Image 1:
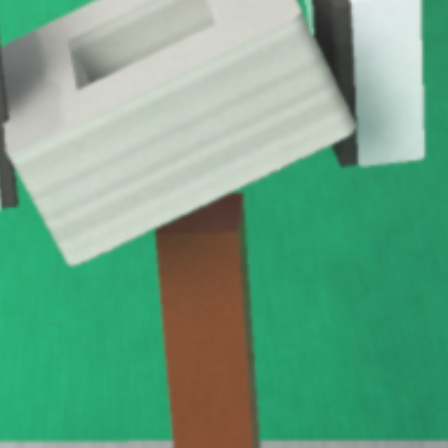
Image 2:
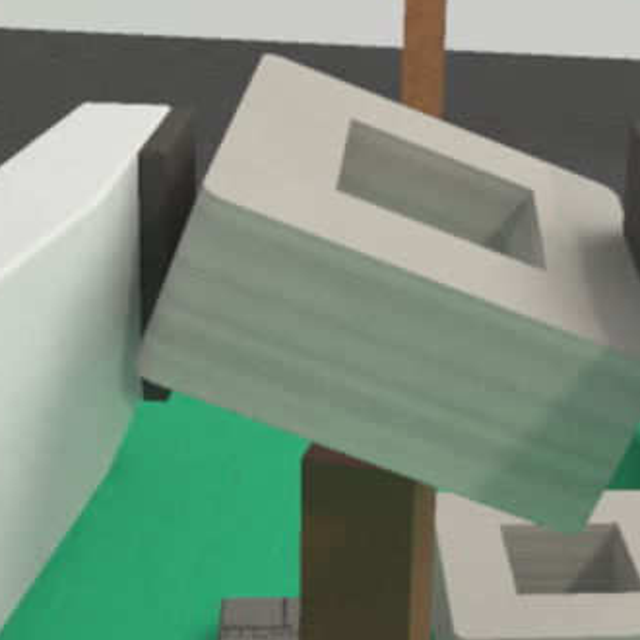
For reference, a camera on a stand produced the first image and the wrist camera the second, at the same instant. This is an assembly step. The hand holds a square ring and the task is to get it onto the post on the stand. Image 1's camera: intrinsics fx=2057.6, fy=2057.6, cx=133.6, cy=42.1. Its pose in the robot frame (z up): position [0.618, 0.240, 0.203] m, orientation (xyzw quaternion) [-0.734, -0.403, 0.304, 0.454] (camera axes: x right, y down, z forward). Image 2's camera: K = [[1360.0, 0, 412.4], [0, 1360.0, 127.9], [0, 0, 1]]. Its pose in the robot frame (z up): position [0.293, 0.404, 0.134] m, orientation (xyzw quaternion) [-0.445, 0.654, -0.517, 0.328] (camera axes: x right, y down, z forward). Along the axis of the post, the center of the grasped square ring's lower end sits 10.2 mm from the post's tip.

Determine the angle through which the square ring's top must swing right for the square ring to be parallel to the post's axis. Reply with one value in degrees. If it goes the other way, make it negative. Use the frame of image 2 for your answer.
-20
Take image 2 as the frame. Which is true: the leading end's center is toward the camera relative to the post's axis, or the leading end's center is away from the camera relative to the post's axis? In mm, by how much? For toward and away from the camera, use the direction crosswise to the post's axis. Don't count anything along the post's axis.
Toward, 0.9 mm
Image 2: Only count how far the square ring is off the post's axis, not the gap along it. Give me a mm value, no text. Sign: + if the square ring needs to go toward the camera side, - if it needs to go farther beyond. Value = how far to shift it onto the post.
-0.9
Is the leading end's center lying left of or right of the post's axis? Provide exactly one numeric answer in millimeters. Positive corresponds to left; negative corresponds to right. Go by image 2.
0.2
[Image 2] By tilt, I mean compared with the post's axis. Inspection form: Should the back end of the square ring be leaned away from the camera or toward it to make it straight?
The back end should be leaned 5° away from the camera.
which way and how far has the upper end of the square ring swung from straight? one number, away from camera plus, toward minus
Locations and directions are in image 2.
-5°
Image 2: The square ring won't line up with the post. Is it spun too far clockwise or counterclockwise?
It's spun 12° too far counterclockwise.
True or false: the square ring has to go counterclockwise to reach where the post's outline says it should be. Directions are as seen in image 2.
False.
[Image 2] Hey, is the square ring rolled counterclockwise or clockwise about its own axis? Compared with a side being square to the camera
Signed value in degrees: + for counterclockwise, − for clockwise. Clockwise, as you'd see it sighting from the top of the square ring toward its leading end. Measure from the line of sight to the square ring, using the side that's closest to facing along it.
8
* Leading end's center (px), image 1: (194, 141)
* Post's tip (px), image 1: (199, 212)
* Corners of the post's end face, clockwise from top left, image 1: (162, 193), (243, 192), (238, 232), (154, 233)
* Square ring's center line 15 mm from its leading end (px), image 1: (146, 46)
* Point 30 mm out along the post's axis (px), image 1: (184, 7)
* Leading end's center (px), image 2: (372, 345)
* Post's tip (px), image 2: (372, 439)
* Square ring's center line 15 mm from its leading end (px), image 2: (433, 210)
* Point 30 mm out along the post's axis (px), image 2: (380, 142)
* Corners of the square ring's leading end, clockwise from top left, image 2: (209, 193), (549, 324), (584, 543), (127, 375)
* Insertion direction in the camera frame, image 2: [-0.03, 0.97, 0.25]
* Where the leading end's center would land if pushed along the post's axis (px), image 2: (370, 443)
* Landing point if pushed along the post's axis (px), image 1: (200, 209)
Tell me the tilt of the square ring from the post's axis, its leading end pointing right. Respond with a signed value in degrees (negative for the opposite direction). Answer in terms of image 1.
21
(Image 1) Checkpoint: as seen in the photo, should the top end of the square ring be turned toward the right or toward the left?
right
